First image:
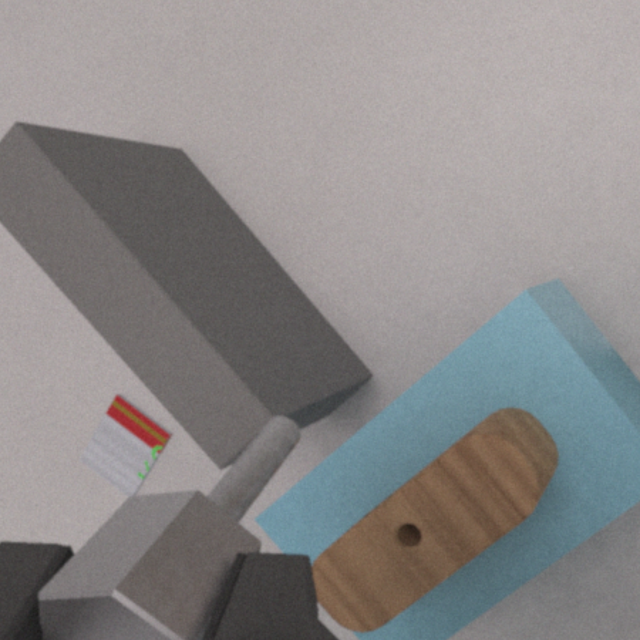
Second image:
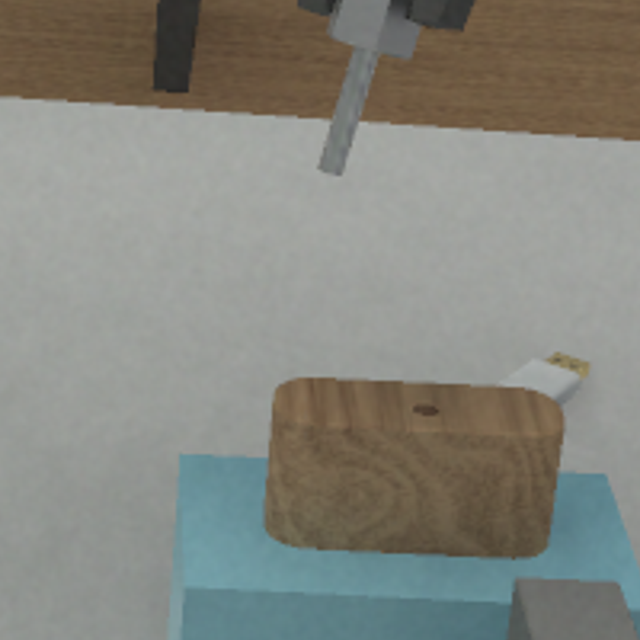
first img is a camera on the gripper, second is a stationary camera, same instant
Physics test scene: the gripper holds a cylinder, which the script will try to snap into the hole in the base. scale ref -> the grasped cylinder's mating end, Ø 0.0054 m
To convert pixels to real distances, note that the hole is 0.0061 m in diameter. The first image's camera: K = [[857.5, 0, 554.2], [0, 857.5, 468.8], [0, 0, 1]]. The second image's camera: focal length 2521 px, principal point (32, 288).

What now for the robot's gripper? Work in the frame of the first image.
Swing the cylinder's back end 20 deg toward the top of the picture, pivoting on its leading end. Move the cylinder 4.6 mm to the left and 42.1 mm toward the bottom of the picture. Then slide it straight in.
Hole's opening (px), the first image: (408, 535)
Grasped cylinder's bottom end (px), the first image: (284, 431)
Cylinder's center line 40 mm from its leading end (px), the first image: (140, 615)
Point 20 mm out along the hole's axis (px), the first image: (380, 566)
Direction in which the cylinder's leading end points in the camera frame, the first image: [0.16, -0.57, 0.81]
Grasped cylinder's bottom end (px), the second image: (329, 172)
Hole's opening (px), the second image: (426, 408)
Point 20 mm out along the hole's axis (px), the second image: (435, 330)
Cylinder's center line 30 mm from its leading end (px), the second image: (371, 34)
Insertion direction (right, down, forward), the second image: [-0.03, 0.91, 0.42]
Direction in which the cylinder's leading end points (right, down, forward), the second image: [-0.27, 0.95, 0.18]
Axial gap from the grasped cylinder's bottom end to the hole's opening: 69.4 mm
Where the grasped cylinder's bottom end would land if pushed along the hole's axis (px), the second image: (303, 463)
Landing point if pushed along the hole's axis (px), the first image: (419, 364)
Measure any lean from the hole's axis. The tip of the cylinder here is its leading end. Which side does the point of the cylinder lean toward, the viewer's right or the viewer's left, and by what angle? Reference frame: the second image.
The viewer's left, 11°
